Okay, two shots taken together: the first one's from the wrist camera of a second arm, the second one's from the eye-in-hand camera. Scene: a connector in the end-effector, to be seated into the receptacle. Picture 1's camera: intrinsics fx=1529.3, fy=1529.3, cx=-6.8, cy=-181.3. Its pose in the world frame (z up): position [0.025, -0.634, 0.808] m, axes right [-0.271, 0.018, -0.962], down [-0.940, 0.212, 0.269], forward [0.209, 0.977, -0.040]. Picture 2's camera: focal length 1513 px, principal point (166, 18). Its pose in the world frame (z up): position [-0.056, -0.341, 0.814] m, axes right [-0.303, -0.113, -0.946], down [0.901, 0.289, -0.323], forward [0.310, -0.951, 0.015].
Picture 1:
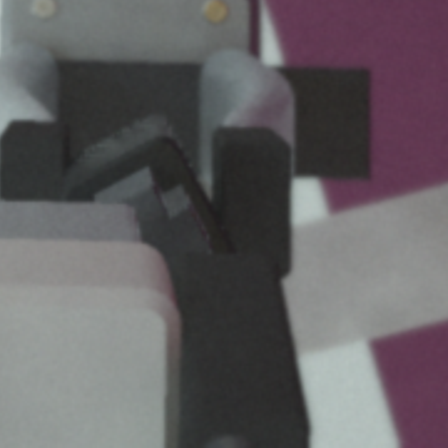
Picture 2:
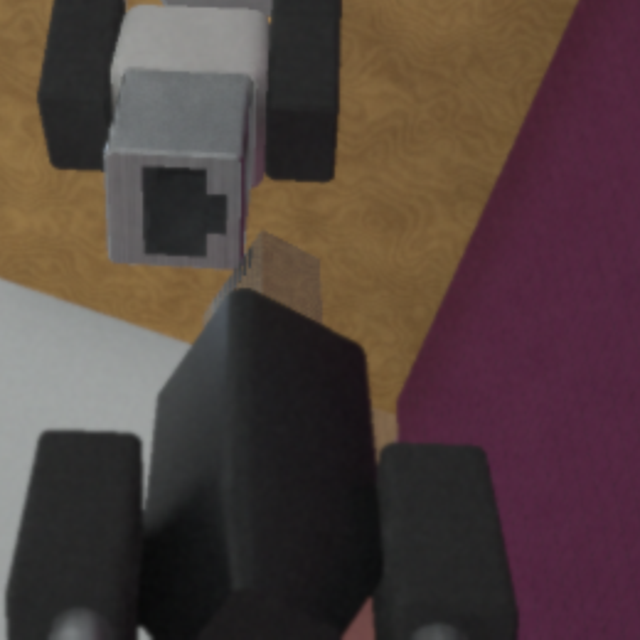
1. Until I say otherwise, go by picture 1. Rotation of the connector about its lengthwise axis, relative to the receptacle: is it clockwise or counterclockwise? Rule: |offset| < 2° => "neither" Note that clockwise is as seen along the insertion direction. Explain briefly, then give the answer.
Across its leading end, its midline runs from (111, 275) to (191, 232)
Matched to the receptacle, that would run from (106, 252) to (197, 255)
So it's rolled about 29° clockwise
Answer: Clockwise
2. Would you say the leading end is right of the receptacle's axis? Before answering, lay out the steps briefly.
Leading end at (151, 254), receptacle at (51, 287)
Gap along the axis ≈ 11.3 mm
Pushed straight in, it lands at (160, 292)
Its miss has a component of 108.1 px right
Scale that way ≈ 11.11 px/mm
Offset = 108.1 / 11.11 = 9.7 mm
Answer: Yes
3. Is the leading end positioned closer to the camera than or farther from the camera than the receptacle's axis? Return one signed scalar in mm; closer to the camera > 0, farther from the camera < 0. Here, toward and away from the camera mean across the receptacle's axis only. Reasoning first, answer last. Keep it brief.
Picture 1: leading end at (151, 254), receptacle at (51, 287)
Picture 2: leading end at (261, 285), receptacle at (174, 212)
Let g be the gap along the axis, d the offset away from picture 1's camera, and s the offset to the right in picture 1
s ≈ 9.7 mm
In picture 1 it looks 3.1 mm out along the axis: 0.31 g - 0.95 d + 0.1 s = 3.1
In picture 2 it looks 5.8 mm out along the axis: 0.61 g - 0.79 d = 5.8
Solving: g = 11.4 mm, d = 1.5 mm
Answer: -1.5
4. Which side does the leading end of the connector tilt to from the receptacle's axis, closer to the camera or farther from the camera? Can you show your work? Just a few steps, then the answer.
Leading end at (151, 254)
30 mm back along its center line: (144, 208)
If it were straight, that would be at (133, 176)
The difference has a component of 32.5 px farther from the camera
At about 8.52 px/mm, that's 32.5 / 8.52 = 3.8 mm
Its back end leans asin(3.8 / 30) = 7° that way, so its leading end points closer to the camera
Answer: Closer
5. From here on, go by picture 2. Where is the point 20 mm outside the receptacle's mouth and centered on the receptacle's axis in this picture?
(154, 339)
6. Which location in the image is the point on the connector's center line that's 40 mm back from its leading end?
(258, 575)
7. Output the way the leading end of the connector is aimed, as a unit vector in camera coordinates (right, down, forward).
[0.06, -0.39, 0.92]
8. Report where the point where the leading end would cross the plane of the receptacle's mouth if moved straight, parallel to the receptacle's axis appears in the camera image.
(266, 216)
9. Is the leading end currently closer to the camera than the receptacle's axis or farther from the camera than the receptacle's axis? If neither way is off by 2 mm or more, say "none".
none
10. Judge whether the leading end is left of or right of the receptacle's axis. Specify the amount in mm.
Right, 9.8 mm
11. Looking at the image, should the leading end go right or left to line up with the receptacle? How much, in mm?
Left, 9.8 mm
